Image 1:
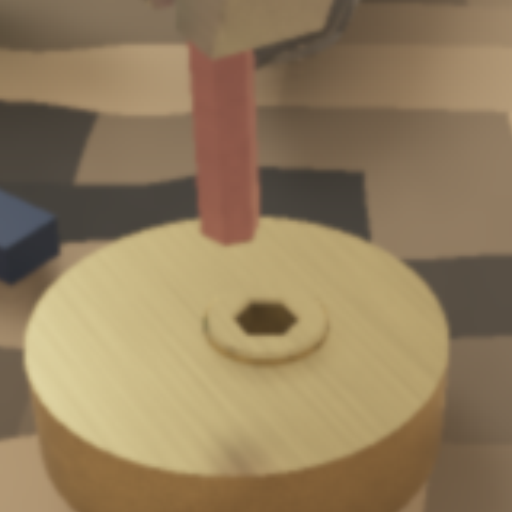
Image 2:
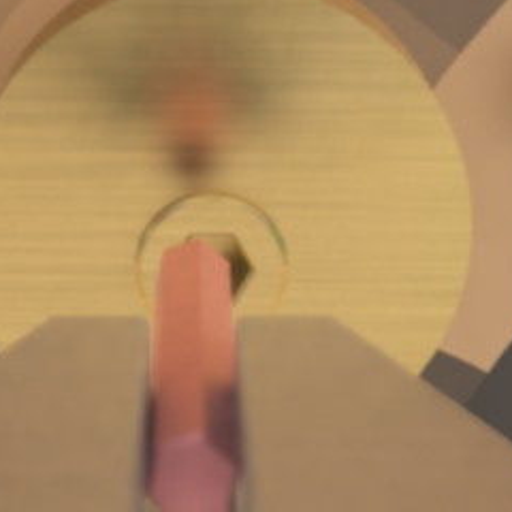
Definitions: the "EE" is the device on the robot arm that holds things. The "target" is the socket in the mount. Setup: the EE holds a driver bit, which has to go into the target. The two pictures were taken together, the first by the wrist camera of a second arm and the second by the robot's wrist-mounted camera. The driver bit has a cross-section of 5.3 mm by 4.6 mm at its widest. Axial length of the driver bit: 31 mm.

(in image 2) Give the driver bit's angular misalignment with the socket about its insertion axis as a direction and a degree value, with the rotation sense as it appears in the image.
anticlockwise 18 deg
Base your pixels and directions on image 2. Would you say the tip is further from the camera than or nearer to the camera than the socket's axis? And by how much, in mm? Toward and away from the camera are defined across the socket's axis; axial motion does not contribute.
Nearer, 4.2 mm
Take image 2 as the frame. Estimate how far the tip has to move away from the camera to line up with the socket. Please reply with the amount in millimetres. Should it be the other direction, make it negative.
4.2
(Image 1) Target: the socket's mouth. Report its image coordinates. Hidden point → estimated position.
[266, 316]
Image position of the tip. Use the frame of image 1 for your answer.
[230, 232]
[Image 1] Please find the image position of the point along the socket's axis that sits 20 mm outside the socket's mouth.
[261, 122]
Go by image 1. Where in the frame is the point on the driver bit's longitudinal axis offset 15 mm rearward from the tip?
[222, 71]
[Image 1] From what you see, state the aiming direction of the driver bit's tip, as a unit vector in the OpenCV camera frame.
[-0.01, 0.71, 0.71]
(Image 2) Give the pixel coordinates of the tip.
[192, 272]
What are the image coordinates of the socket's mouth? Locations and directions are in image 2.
[211, 270]
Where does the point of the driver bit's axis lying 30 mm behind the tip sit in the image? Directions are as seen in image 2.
[192, 475]
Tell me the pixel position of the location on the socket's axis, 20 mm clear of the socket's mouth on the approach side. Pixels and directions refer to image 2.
[215, 381]
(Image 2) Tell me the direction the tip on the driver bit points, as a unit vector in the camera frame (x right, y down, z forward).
[0.00, -0.12, 0.99]
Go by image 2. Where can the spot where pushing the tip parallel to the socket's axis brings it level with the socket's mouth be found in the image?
[192, 218]
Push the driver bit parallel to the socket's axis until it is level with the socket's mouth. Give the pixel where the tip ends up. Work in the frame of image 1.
[235, 338]
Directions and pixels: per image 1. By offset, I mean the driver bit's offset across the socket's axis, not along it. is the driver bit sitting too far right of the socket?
no
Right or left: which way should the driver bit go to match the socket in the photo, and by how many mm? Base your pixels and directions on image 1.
Right, 2.9 mm
